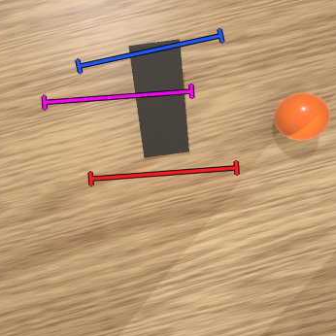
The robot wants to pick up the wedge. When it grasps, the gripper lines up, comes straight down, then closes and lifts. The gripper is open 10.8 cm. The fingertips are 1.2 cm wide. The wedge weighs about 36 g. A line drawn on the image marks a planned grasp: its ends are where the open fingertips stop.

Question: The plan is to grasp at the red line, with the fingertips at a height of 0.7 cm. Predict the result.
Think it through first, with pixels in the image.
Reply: Open fingertips: (90, 178) and (236, 167)
Way in: clear.
Between the pads: nothing. They close 2.1 cm to the side of it.
Answer: The fingers miss it, and close on air.
